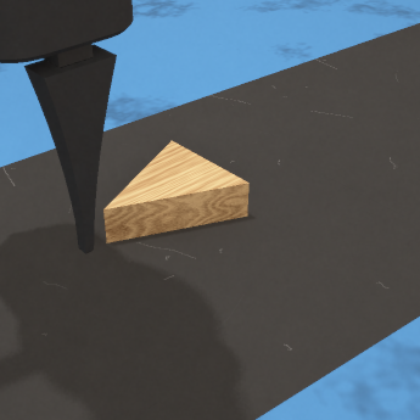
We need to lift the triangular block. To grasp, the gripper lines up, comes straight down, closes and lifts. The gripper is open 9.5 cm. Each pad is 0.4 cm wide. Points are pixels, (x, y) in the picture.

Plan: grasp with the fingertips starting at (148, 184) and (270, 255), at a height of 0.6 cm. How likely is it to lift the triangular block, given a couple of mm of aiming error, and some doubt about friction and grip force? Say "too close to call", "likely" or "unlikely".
likely
